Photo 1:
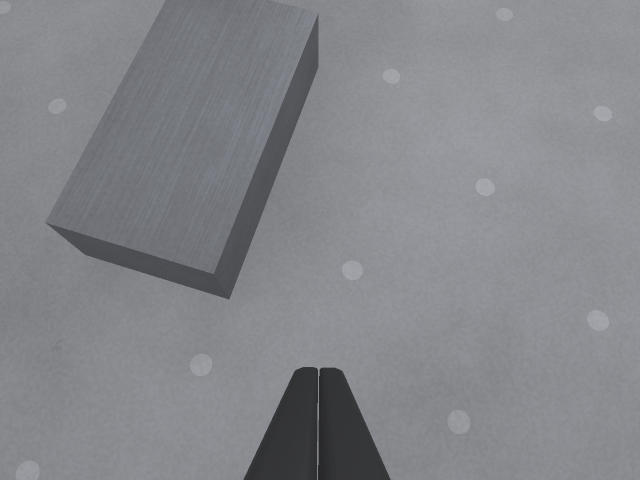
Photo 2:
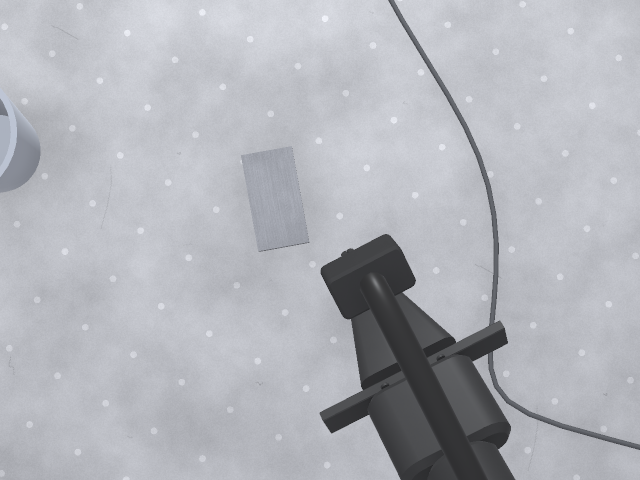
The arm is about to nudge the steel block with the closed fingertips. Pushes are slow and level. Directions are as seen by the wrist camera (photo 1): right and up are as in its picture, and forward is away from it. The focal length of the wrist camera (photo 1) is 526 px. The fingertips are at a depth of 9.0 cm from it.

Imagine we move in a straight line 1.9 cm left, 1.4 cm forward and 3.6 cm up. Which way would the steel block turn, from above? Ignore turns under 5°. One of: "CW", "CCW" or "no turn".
CW
